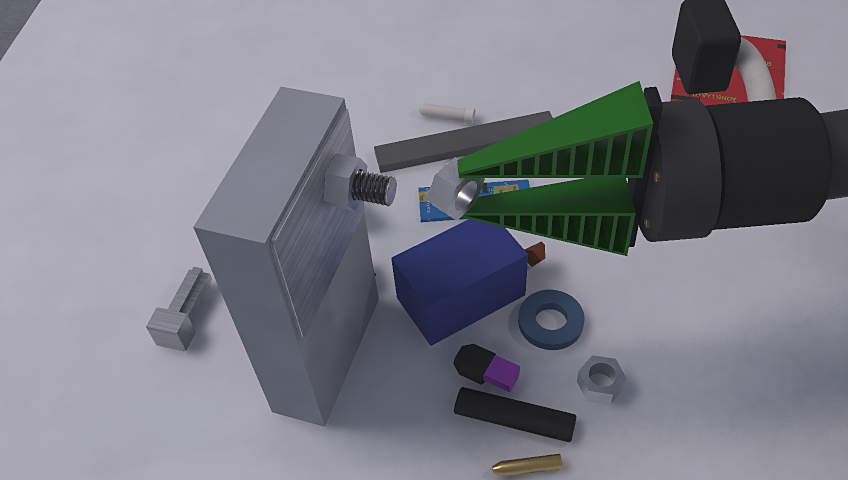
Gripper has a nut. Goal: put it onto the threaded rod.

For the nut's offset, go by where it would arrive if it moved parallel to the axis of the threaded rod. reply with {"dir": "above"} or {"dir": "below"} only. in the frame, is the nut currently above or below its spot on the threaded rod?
{"dir": "above"}
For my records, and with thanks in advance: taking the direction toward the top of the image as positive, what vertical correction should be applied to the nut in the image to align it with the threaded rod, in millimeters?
-10.0 mm
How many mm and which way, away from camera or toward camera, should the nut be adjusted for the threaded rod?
4.7 mm away from the camera.
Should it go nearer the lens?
No
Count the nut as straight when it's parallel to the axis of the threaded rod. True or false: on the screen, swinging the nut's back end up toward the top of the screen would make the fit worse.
False
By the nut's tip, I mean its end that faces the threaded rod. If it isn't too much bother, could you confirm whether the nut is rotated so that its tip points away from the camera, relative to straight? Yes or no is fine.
Yes
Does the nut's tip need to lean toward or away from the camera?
It needs to lean toward the camera.
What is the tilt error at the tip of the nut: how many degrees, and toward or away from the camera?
16° away from the camera
